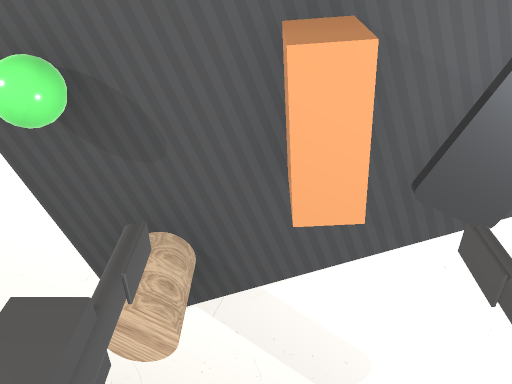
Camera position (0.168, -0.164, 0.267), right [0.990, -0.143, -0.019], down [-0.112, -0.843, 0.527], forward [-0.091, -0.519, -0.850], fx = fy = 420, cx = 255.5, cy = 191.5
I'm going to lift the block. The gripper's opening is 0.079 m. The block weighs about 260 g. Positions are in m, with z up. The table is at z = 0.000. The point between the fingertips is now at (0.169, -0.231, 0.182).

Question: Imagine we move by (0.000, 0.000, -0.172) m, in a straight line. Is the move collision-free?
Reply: No.

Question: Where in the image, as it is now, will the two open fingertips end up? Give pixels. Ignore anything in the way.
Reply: (216, 60) and (347, 59)
